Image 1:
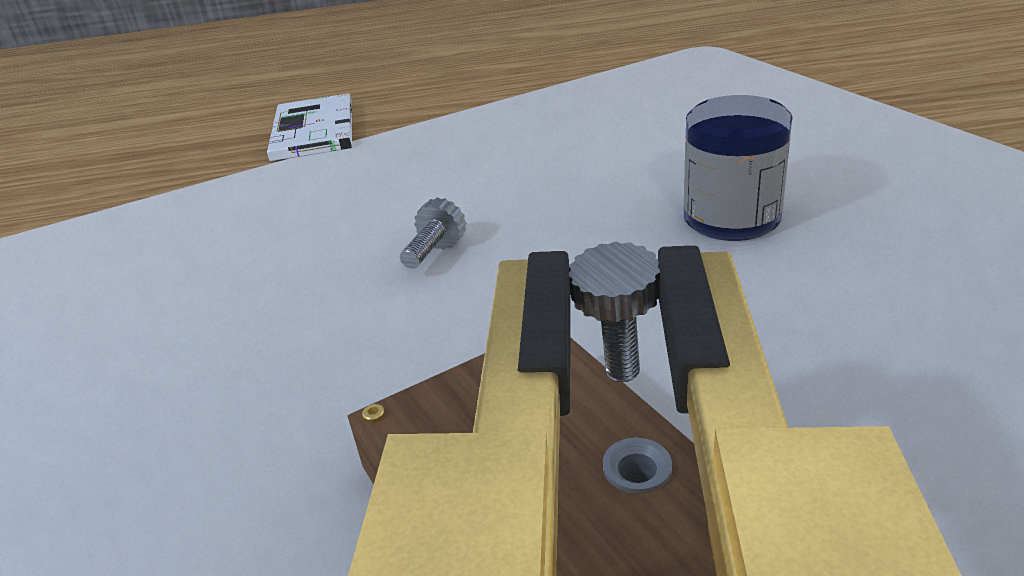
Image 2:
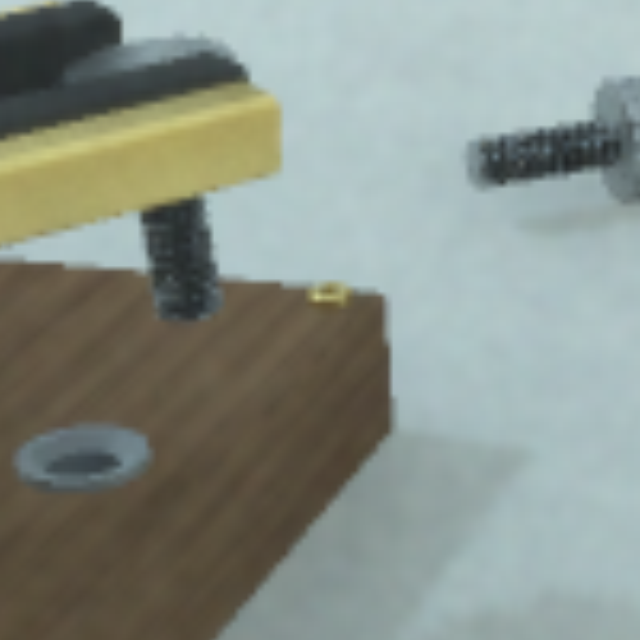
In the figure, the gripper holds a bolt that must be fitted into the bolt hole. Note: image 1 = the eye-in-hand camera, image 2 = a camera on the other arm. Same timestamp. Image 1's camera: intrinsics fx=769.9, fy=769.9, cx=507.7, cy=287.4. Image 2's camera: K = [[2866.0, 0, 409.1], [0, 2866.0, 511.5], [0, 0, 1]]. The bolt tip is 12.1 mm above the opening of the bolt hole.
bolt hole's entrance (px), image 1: [637, 462]
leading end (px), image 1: [623, 371]
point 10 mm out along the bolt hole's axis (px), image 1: [636, 429]
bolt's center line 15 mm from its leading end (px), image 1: [618, 321]
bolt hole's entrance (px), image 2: [81, 453]
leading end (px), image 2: [190, 310]
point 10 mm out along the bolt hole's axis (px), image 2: [72, 372]
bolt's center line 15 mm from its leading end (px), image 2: [168, 188]
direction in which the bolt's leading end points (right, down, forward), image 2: [0.13, 0.89, 0.44]
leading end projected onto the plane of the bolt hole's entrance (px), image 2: [199, 406]
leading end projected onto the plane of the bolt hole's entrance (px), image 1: [624, 409]
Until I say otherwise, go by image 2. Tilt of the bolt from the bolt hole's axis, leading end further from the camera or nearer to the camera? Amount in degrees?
1° nearer
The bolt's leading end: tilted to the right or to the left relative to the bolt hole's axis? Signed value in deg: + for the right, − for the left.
+4
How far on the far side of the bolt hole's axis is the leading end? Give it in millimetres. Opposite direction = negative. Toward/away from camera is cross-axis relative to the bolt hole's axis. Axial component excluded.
+10
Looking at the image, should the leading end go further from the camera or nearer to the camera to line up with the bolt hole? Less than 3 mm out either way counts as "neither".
nearer
